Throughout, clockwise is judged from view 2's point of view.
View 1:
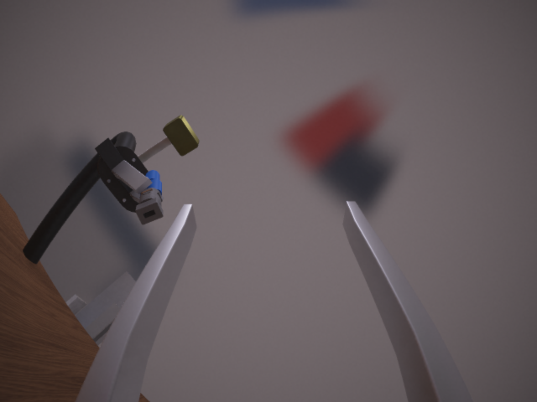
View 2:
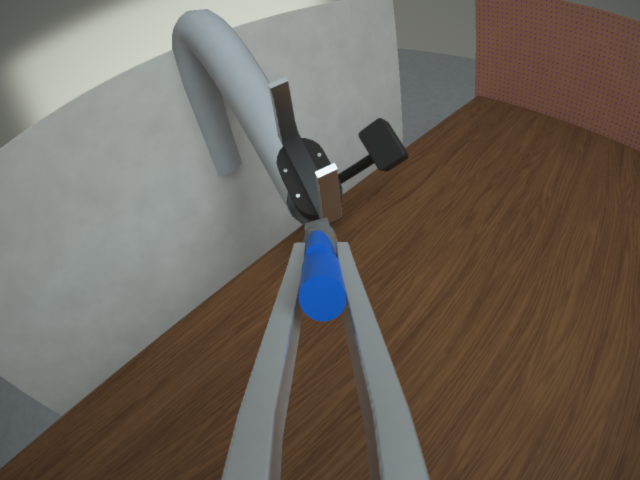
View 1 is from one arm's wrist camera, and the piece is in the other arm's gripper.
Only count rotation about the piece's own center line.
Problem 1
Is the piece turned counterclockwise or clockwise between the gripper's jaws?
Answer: counterclockwise
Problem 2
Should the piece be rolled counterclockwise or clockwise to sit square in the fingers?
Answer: clockwise
